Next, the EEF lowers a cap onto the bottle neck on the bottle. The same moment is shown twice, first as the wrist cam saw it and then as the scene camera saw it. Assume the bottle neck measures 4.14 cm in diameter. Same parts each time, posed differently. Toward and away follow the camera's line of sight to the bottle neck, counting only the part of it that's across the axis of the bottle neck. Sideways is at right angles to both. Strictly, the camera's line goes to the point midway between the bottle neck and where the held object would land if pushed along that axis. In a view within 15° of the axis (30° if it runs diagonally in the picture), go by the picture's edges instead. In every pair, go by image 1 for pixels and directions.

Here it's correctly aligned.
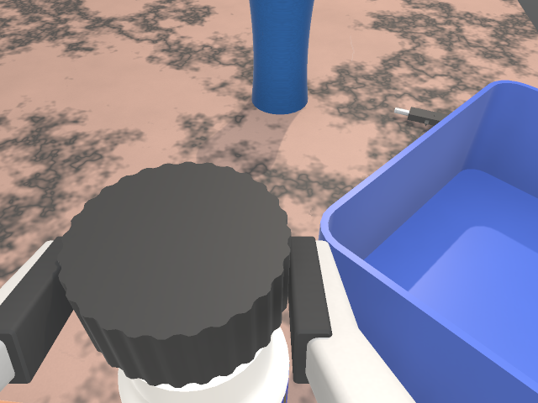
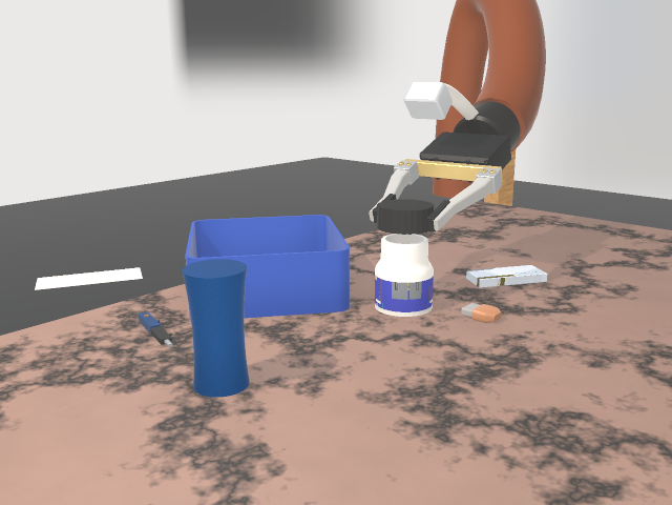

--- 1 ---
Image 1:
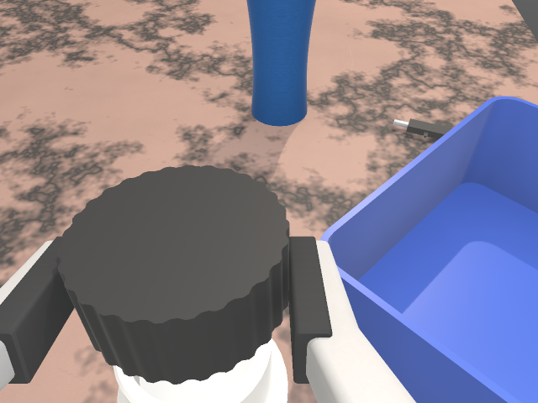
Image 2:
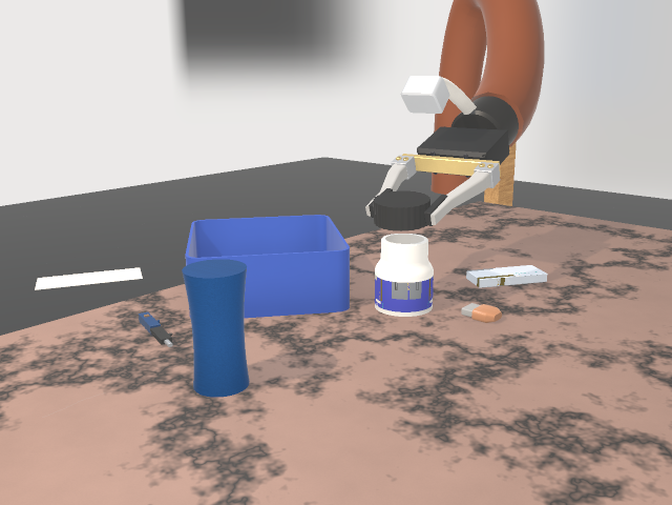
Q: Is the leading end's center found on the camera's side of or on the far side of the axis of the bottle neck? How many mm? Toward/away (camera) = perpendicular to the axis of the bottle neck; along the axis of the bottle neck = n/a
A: far side, 3.8 mm

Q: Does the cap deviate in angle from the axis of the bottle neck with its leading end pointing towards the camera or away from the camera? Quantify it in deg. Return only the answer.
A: towards, 6 degrees
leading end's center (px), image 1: [189, 290]
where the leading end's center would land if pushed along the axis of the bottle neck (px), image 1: [197, 324]

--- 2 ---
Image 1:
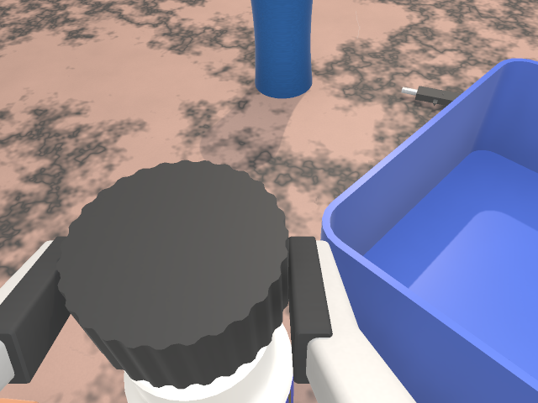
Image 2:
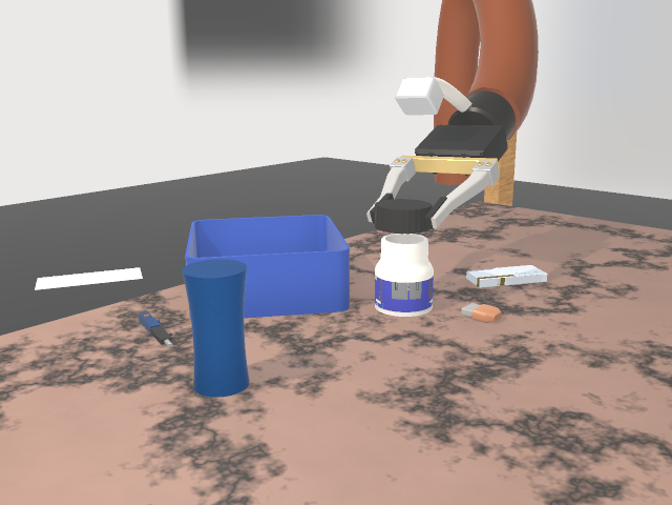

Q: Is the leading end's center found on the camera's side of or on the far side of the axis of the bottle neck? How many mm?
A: far side, 1.9 mm

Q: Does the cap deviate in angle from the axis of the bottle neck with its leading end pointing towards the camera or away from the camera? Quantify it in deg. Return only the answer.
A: away, 1 degree
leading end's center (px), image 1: [190, 287]
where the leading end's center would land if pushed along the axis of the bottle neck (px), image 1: [197, 309]

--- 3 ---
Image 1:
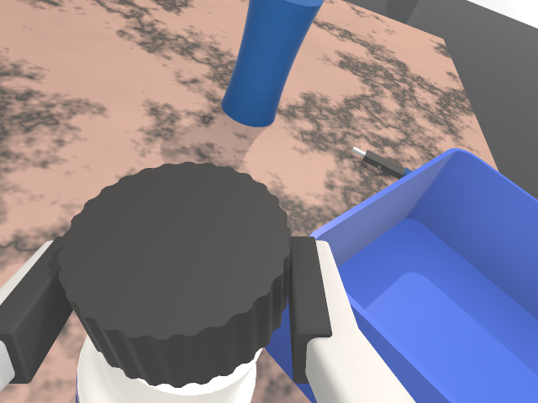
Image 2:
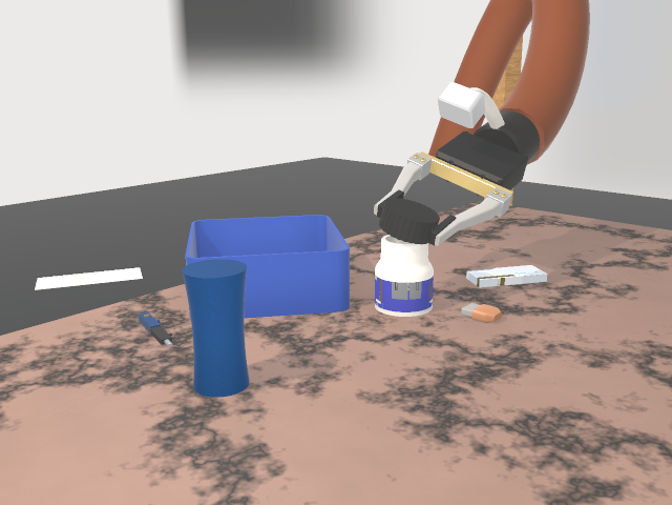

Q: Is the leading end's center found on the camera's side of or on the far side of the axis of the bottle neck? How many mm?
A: far side, 1.4 mm

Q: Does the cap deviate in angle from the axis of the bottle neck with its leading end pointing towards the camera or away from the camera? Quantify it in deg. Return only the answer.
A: away, 4 degrees
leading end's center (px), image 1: [189, 288]
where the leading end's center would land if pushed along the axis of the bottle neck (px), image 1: [183, 305]

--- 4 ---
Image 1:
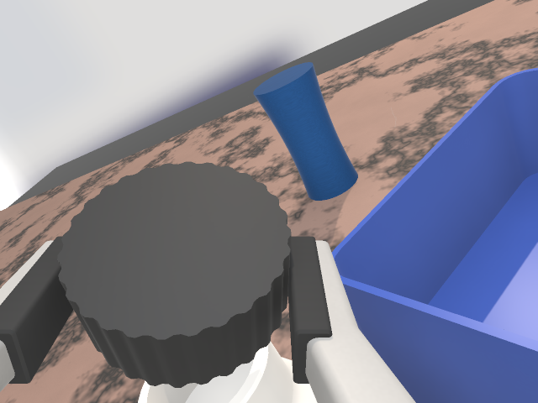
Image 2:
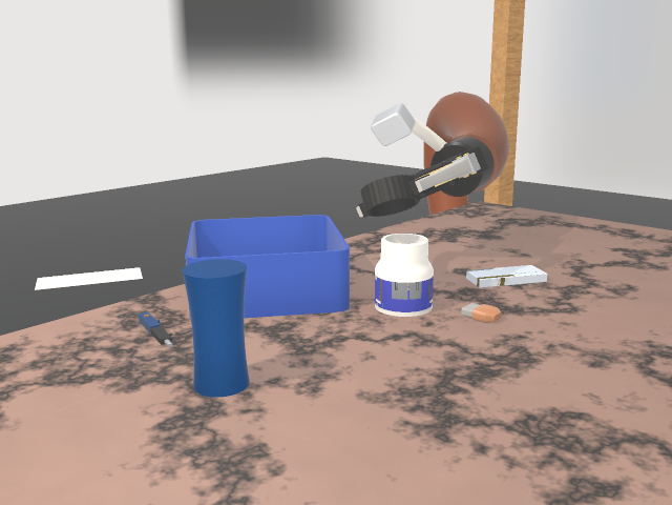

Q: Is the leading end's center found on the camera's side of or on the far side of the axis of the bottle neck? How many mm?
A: camera's side, 7.3 mm

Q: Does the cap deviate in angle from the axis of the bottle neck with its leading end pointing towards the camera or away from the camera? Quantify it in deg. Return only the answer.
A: away, 29 degrees
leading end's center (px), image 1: [189, 288]
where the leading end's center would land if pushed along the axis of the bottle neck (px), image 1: [240, 359]
